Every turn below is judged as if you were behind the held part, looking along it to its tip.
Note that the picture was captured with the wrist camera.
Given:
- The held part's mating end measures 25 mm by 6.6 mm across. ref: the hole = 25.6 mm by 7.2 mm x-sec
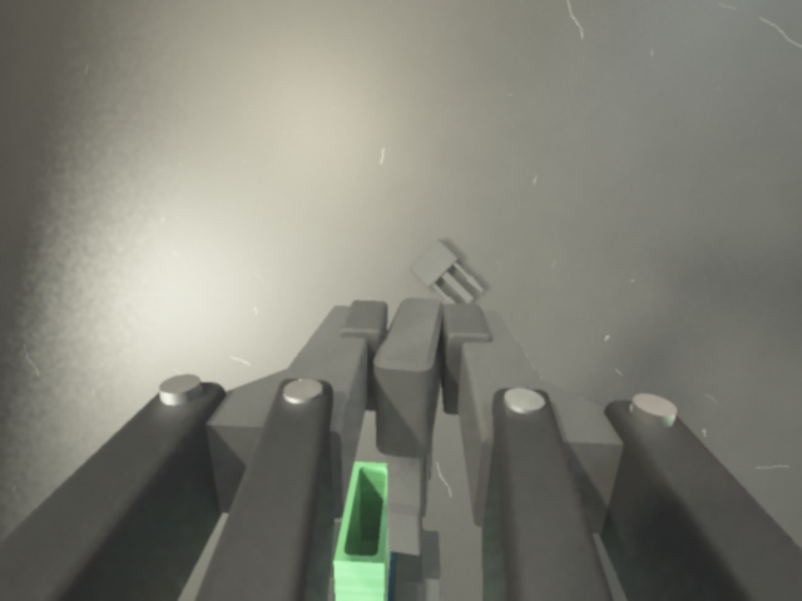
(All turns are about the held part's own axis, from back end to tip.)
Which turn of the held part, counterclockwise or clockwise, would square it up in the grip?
counterclockwise
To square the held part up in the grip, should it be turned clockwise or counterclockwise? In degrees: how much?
counterclockwise, 7 degrees
